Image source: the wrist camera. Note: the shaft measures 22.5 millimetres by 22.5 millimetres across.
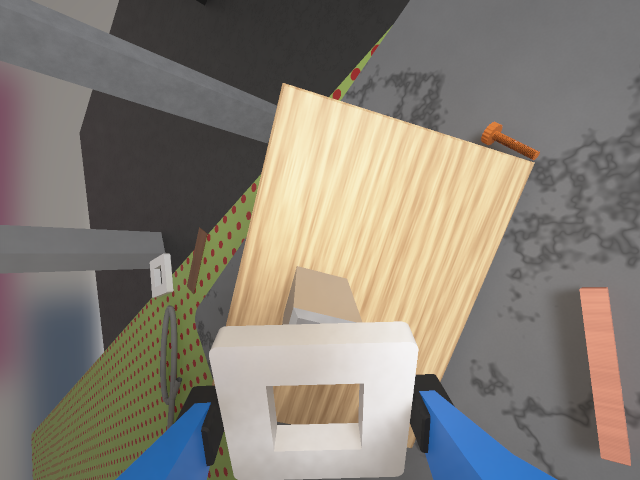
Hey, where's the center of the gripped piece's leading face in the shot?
(316, 394)

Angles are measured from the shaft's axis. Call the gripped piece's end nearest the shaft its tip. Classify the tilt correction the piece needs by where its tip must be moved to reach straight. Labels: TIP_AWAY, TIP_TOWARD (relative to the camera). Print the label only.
TIP_AWAY

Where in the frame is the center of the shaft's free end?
(319, 350)

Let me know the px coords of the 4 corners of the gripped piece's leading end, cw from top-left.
(217, 325), (410, 320), (397, 449), (240, 453)

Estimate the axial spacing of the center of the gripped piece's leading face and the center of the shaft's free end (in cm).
1.4

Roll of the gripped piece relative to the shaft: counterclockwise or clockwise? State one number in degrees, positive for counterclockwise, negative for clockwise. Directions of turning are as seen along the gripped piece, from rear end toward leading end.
18

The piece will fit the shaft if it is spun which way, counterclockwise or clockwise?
clockwise

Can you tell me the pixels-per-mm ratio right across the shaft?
3.2

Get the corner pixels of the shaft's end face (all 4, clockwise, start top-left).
(297, 317), (356, 331), (338, 381), (282, 369)

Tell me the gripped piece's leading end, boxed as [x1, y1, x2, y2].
[217, 320, 410, 453]

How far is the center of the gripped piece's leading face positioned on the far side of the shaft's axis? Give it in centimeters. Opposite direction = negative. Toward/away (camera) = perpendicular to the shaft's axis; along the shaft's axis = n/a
0.4

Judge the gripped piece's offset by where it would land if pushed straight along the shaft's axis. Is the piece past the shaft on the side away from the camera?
Yes

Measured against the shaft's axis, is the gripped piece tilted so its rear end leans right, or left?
Left

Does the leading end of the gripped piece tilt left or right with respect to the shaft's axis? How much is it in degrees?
2 deg right

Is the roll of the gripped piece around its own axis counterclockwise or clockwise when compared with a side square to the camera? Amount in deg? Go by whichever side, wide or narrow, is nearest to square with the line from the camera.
2 deg counterclockwise

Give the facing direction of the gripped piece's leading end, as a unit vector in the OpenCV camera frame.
[-0.01, -0.40, 0.92]

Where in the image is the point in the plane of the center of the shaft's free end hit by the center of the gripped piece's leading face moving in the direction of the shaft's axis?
(315, 362)
